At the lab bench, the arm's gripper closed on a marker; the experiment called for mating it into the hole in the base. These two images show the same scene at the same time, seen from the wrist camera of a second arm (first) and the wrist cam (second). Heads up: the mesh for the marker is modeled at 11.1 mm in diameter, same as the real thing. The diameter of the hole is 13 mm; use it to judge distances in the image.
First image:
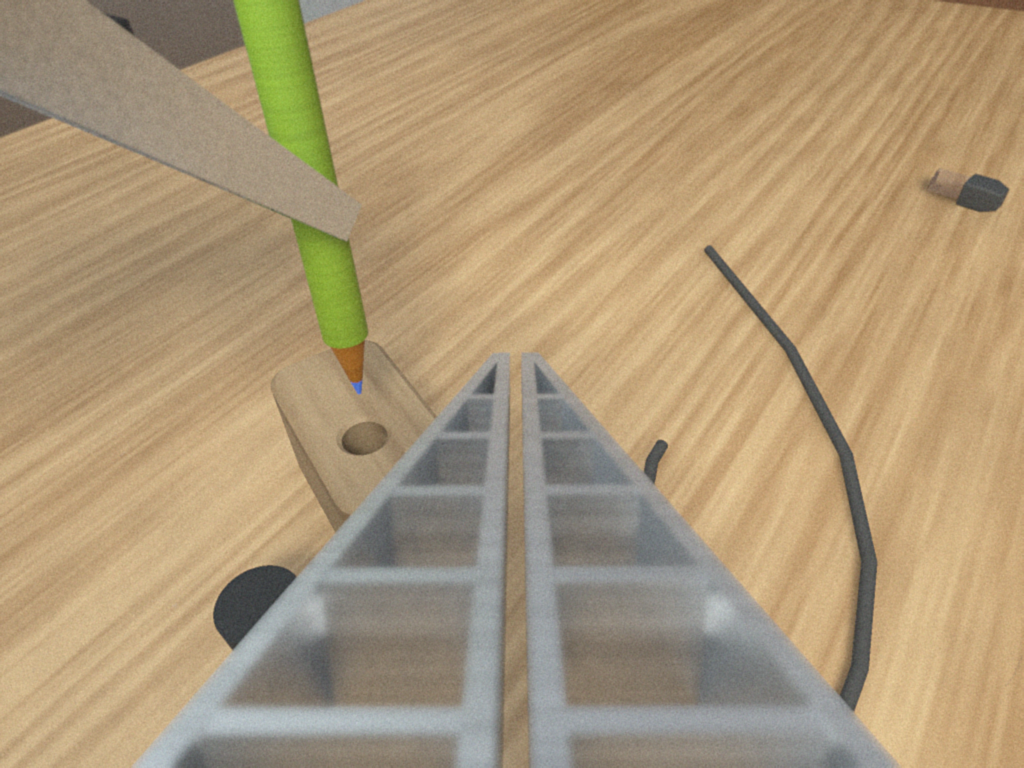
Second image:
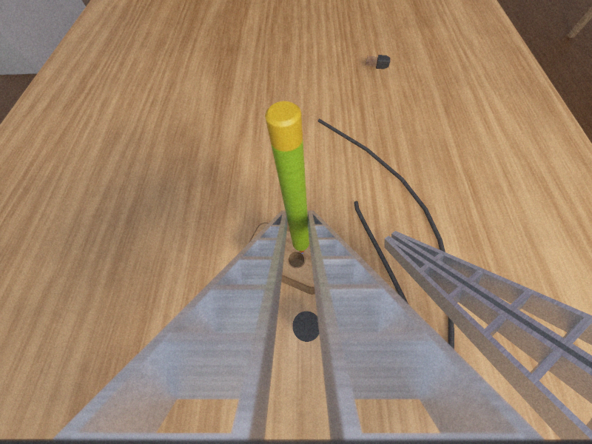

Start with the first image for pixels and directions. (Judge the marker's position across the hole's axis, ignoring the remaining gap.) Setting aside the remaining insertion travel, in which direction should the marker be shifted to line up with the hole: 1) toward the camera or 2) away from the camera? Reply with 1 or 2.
2
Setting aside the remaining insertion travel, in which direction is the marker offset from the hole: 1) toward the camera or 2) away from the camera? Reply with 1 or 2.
1
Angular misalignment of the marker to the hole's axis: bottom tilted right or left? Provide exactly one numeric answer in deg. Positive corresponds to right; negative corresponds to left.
-1
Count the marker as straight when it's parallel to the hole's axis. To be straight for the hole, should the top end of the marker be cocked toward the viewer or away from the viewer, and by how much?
Toward the viewer, 3°
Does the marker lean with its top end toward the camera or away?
away
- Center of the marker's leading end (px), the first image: (359, 392)
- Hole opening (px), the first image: (363, 434)
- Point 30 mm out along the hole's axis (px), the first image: (342, 354)
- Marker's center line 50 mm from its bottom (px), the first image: (317, 215)
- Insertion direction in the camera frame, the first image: [0.04, 0.73, 0.68]
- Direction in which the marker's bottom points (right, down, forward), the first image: [0.04, 0.76, 0.64]
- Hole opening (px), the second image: (296, 258)
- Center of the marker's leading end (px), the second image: (302, 253)
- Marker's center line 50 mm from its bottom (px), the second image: (297, 221)
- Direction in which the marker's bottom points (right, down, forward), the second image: [0.07, 0.47, 0.88]
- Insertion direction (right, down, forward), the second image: [0.04, 0.43, 0.90]
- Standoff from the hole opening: 21 mm
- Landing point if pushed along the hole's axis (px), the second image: (302, 261)
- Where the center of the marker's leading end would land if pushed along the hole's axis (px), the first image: (372, 446)
